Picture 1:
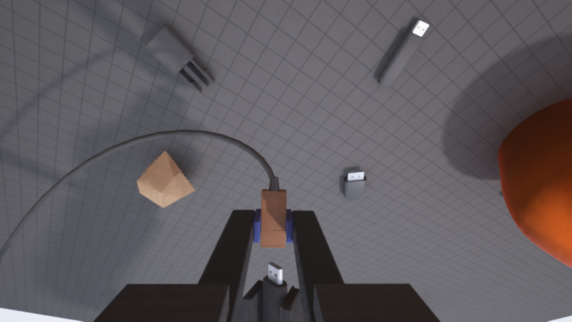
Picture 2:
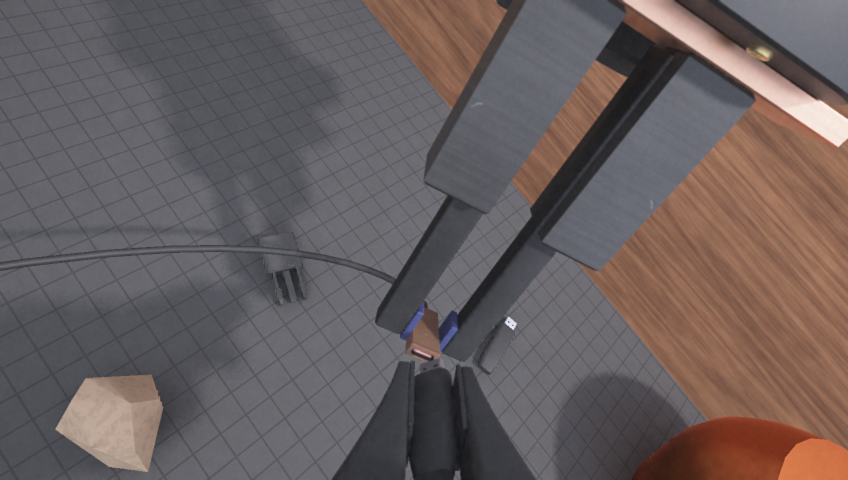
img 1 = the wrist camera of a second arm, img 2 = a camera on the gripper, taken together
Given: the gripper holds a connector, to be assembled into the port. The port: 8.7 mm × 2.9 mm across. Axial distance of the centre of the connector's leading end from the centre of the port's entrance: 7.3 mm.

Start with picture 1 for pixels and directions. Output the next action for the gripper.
Turn the connector 50 degrees clockwise, as seen from its back end. Move the connector 1 mm left and 4 mm to the far side. Then push it straight in.
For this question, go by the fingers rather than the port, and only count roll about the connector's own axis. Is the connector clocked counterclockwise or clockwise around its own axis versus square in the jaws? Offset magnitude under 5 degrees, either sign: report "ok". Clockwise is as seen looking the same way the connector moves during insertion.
Counterclockwise
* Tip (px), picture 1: x=275, y=265
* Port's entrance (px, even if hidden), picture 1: x=272, y=245
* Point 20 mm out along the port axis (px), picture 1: x=271, y=288
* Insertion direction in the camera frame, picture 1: [0.02, -1.00, -0.05]
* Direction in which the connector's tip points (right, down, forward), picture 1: [0.02, -1.00, -0.05]
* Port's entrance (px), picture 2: x=422, y=354
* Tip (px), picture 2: x=431, y=363
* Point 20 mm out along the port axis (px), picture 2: x=422, y=398
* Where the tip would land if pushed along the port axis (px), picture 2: x=431, y=348
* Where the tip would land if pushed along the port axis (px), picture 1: x=275, y=249
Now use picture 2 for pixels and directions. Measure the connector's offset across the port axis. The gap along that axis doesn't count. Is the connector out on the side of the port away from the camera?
No
